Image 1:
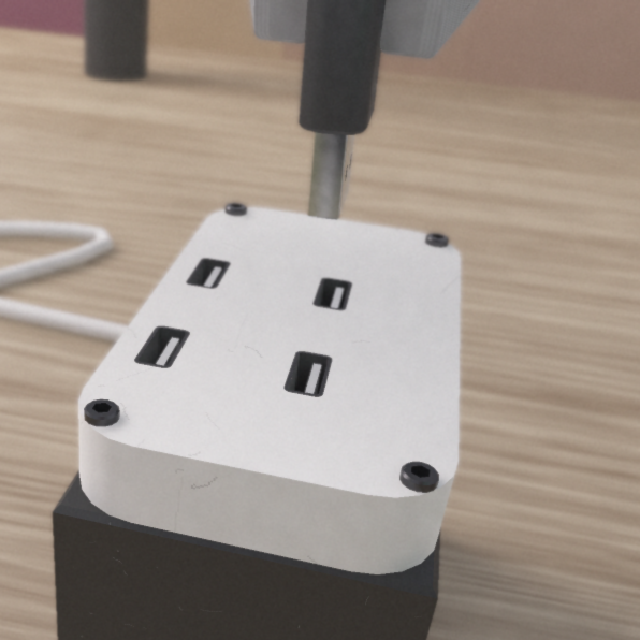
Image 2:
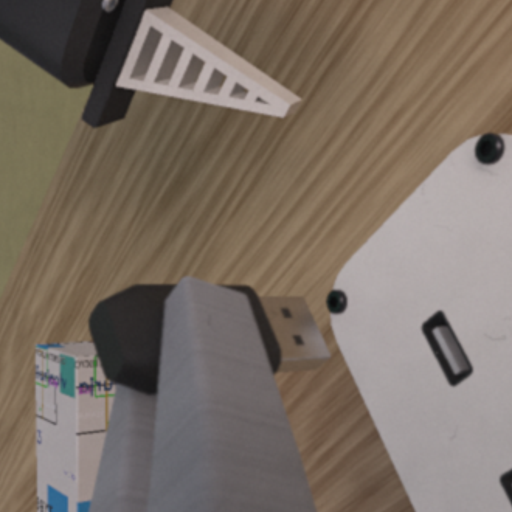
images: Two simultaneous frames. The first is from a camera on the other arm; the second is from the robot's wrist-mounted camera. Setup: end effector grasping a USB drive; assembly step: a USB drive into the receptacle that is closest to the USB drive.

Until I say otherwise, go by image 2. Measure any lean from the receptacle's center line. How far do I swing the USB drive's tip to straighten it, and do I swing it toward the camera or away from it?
2°, toward the camera
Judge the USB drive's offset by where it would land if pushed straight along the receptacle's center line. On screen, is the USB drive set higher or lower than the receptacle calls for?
higher
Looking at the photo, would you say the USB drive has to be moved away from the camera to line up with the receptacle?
No
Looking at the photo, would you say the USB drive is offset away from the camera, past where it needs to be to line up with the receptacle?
Yes
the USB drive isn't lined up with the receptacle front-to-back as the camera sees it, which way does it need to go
forward, toward the camera
